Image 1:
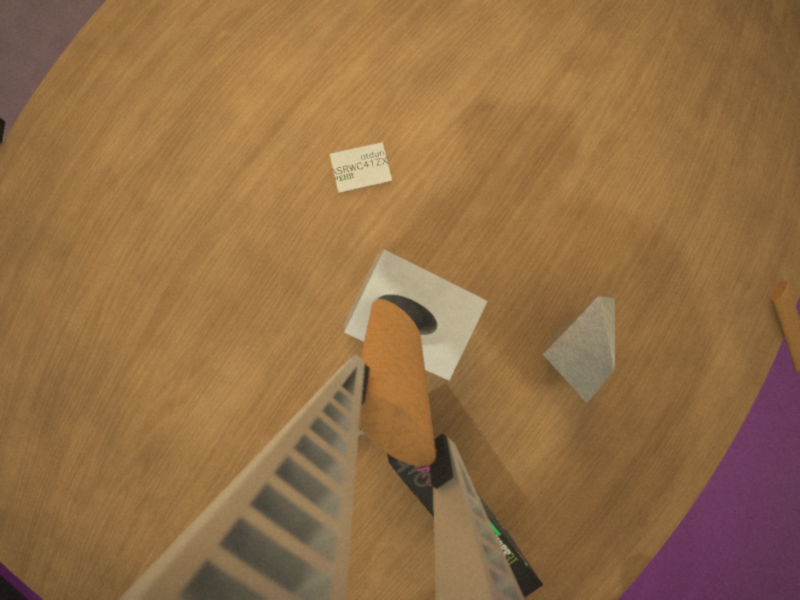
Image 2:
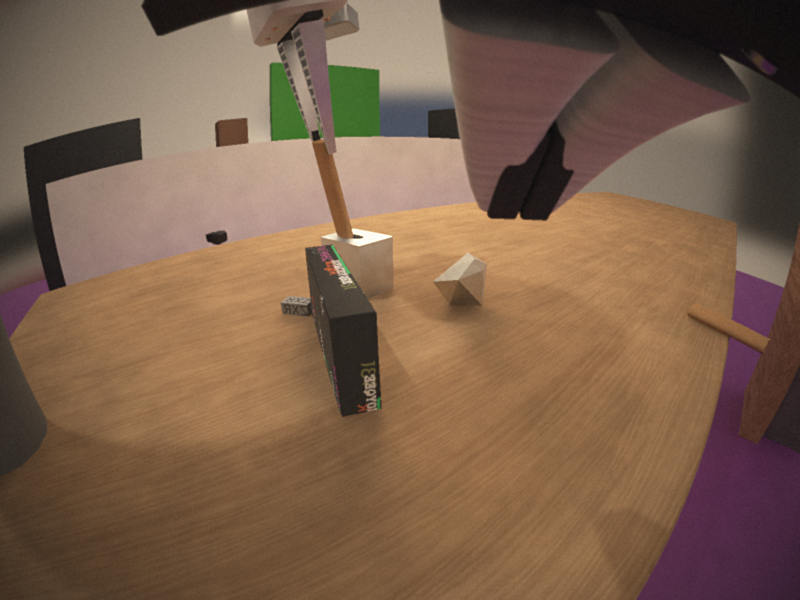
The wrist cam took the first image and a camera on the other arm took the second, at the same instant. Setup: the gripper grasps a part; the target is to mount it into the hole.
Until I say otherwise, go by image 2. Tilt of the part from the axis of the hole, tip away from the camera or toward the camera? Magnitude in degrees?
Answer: away, 9°
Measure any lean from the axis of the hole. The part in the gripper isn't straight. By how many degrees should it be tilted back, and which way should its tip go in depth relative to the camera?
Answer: 9°, tip toward the camera
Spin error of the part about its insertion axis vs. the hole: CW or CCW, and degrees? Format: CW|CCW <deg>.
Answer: CW 19
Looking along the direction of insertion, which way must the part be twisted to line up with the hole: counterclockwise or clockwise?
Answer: counterclockwise
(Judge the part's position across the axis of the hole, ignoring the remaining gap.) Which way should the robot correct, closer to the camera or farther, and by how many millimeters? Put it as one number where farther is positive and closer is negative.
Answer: +1.2 mm
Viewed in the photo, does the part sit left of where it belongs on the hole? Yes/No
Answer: Yes
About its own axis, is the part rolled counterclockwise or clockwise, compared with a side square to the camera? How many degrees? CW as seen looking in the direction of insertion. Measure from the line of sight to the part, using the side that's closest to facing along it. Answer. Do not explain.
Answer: counterclockwise, 16°
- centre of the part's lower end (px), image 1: (396, 323)
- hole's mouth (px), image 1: (407, 314)
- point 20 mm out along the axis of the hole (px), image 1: (413, 319)
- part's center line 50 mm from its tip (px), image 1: (395, 369)
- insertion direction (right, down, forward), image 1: [-0.12, -0.05, 0.99]
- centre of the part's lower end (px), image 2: (344, 233)
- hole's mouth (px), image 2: (351, 236)
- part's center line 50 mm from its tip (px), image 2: (331, 183)
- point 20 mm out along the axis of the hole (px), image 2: (350, 215)
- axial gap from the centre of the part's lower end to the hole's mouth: 2.9 mm
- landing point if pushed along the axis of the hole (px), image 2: (345, 236)
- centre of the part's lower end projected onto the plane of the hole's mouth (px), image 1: (396, 322)
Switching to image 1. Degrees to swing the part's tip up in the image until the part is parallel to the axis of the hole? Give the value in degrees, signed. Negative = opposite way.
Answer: -13
